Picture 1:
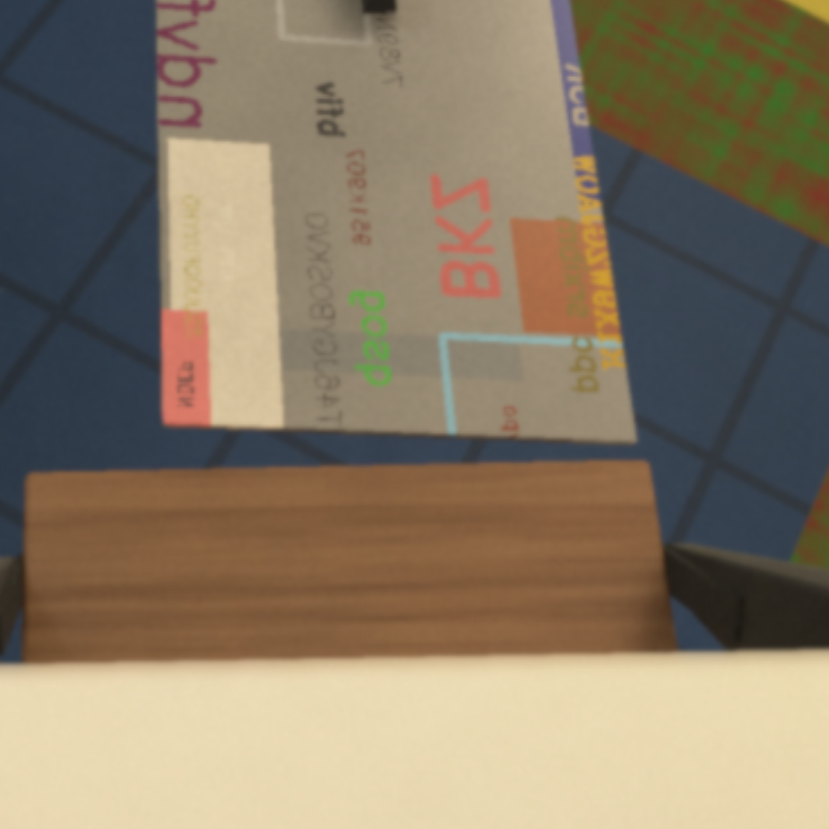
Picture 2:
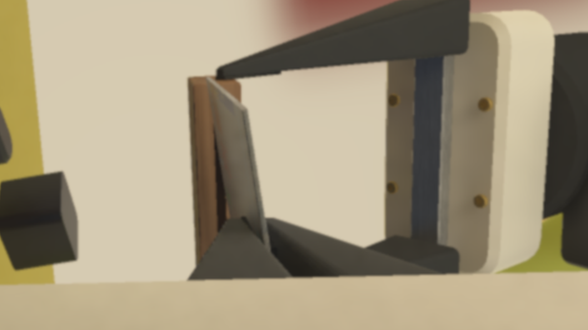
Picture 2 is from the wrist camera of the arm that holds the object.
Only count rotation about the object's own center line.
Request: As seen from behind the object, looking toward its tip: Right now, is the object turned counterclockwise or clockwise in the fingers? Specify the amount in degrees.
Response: Counterclockwise, 9°

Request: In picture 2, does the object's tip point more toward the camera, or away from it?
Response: Away

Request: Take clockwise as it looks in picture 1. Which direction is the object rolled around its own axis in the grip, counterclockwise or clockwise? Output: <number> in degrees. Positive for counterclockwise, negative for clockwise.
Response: -9
